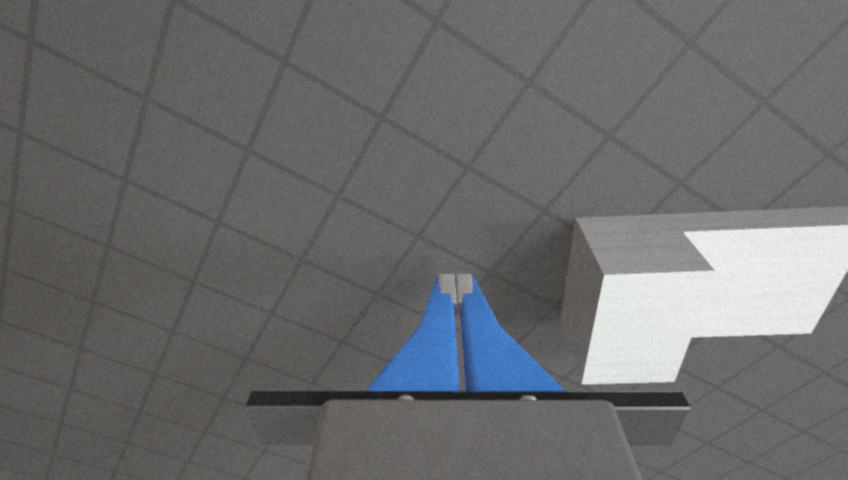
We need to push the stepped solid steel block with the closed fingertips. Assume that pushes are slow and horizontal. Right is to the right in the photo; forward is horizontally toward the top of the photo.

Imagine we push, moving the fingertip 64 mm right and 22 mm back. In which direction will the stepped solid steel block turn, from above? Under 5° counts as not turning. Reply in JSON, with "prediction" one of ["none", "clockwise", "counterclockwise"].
{"prediction": "counterclockwise"}

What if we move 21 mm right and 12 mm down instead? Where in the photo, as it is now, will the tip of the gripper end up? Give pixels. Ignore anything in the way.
(503, 263)

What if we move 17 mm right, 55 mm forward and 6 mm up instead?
(512, 164)
